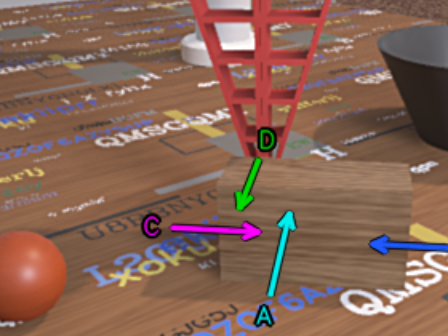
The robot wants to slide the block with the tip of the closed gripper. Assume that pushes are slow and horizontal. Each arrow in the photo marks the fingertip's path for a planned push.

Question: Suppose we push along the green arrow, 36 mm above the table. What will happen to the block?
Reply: It slides, and turns counterclockwise by about 40° (seen from above).
